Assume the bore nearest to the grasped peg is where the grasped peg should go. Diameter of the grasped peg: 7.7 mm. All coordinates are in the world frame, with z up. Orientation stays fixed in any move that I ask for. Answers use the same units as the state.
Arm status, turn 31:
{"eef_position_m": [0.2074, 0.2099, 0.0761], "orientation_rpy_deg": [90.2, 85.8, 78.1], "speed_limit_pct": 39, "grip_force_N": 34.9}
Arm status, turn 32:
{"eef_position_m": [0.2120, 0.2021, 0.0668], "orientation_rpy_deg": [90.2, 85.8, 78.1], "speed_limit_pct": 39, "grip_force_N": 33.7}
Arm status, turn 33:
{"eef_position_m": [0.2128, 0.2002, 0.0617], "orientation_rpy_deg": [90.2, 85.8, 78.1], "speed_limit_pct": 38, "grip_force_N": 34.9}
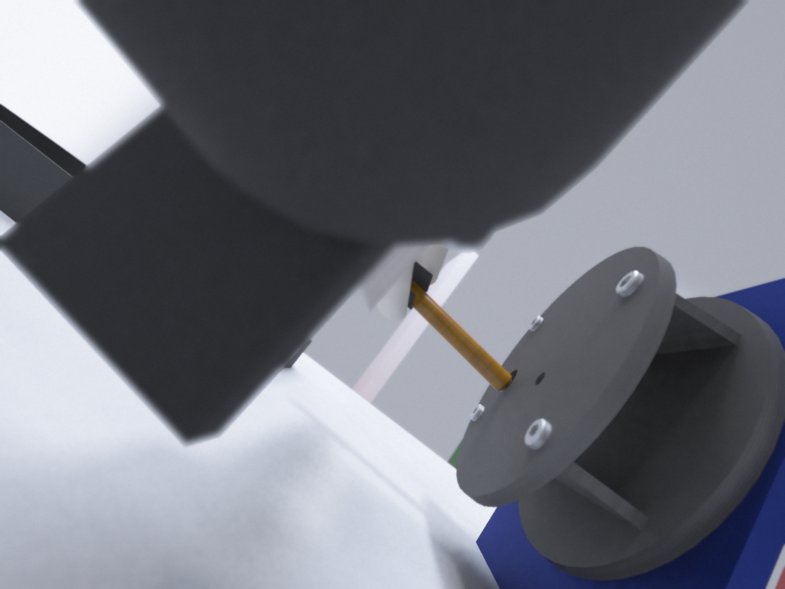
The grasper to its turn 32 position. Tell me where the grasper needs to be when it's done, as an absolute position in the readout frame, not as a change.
[0.2120, 0.2021, 0.0668]
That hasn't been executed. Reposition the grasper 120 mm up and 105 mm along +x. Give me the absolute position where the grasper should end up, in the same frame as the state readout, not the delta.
[0.3178, 0.2002, 0.1817]
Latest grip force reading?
34.9 N
